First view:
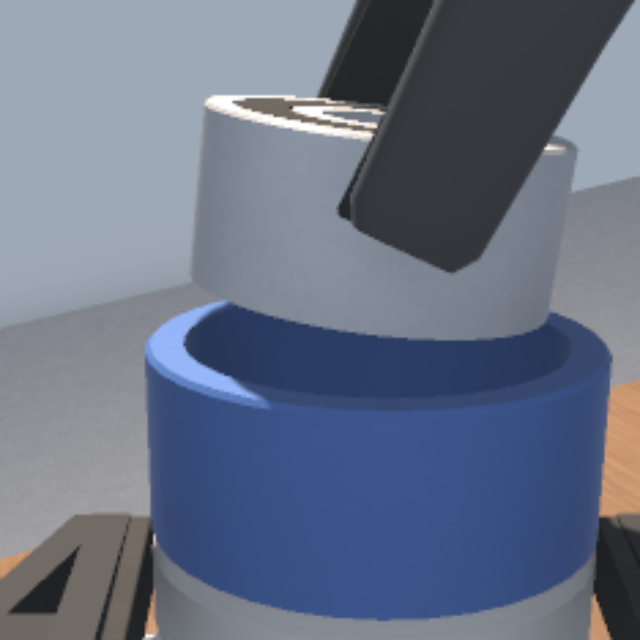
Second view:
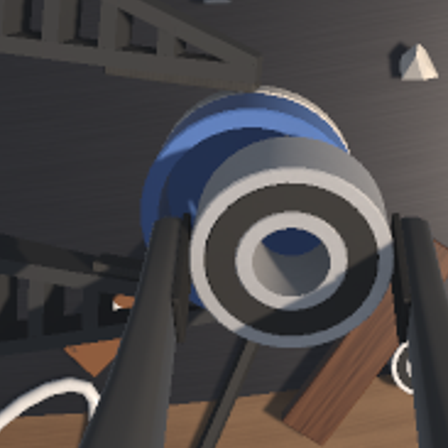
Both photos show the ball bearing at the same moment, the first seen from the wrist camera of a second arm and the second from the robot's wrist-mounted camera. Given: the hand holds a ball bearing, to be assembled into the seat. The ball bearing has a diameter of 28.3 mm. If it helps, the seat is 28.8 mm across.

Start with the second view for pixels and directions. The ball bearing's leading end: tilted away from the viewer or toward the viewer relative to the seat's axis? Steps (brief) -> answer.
If it were straight, the ball bearing would be seen about 18° from end-on
It's seen about 24° from end-on
Its back end leans 24 - 18 = 6° away from the viewer, so its leading end points toward the viewer
So: toward
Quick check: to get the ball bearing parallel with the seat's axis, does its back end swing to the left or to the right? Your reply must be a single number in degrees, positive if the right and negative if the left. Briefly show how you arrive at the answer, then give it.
Leading end at (291, 224)
10 mm back along its center line: (291, 252)
If it were straight, that would be at (292, 245)
The difference has a component of 0.5 px to the left
At about 7.16 px/mm, that's 0.5 / 7.16 = 0.1 mm
Its back end leans asin(0.1 / 10) = 1° that way, so its leading end points to the right
So: 1
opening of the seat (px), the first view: (376, 337)
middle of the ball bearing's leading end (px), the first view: (368, 288)
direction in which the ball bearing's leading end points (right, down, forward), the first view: [-0.11, 0.95, 0.29]
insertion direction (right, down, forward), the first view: [0.00, 0.96, 0.29]
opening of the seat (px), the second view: (251, 218)
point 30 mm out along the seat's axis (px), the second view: (244, 290)
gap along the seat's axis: 2.4 mm
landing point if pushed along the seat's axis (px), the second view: (291, 219)
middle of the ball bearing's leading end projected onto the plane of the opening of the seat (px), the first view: (367, 317)
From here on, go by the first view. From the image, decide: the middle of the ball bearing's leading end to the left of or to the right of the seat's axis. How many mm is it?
0.7 mm left
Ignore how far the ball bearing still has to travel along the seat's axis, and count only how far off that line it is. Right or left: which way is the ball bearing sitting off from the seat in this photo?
left
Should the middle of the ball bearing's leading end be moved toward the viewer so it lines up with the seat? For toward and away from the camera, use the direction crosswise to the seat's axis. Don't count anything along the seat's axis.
yes
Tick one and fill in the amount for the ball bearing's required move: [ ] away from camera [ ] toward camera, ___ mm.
Toward camera, 5.9 mm
